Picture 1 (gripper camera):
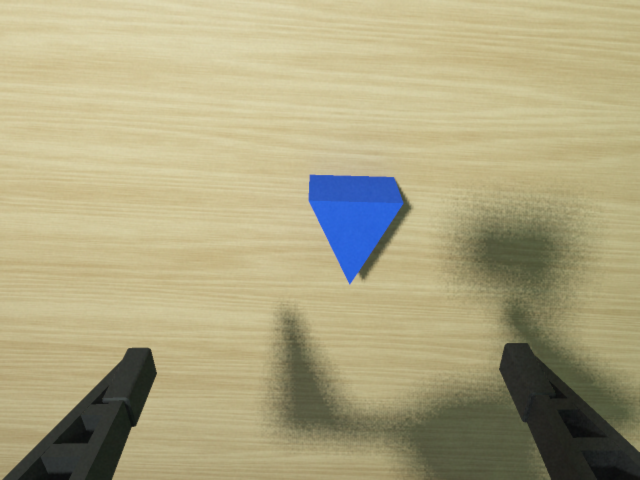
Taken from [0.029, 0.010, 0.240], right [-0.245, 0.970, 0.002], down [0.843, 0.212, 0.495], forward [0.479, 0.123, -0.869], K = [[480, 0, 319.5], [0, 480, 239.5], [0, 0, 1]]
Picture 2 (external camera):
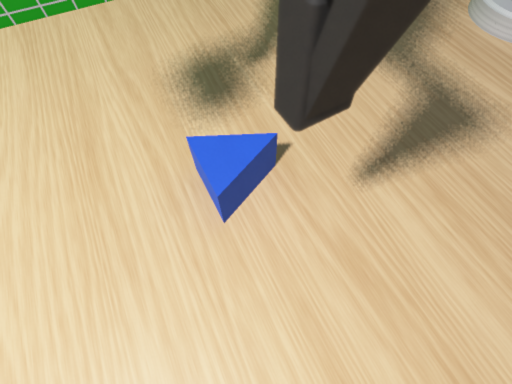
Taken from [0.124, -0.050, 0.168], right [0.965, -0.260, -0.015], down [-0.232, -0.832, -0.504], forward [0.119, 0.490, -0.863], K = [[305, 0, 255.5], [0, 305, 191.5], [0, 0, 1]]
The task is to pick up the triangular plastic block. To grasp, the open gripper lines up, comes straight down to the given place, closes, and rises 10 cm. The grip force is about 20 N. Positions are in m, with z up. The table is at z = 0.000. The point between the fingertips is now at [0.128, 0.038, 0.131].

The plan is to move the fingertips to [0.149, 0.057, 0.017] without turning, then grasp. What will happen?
It's held firmly, and lifts cleanly.

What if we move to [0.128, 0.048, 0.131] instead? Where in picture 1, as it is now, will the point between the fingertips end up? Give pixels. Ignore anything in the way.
[359, 364]

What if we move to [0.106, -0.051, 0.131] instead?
[17, 236]

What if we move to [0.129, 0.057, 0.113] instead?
[380, 332]

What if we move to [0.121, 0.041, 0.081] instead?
[339, 254]

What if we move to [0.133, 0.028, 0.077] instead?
[298, 267]

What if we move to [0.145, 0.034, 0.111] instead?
[305, 351]

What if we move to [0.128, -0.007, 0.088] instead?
[207, 253]
